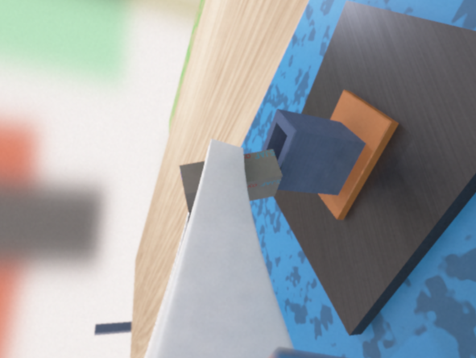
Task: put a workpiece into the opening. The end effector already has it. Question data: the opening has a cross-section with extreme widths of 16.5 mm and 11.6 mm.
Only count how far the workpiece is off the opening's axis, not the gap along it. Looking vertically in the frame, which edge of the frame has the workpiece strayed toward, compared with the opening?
The bottom edge
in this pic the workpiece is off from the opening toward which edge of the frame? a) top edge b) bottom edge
b
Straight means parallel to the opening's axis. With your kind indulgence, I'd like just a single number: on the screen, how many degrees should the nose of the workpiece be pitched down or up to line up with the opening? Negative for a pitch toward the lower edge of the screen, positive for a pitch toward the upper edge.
-17°
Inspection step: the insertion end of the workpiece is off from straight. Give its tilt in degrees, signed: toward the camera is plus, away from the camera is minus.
9°
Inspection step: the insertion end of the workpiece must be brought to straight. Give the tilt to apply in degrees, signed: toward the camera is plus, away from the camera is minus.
-9°
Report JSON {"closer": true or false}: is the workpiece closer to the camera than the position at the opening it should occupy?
{"closer": true}
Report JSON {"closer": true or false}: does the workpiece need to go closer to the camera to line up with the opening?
{"closer": false}
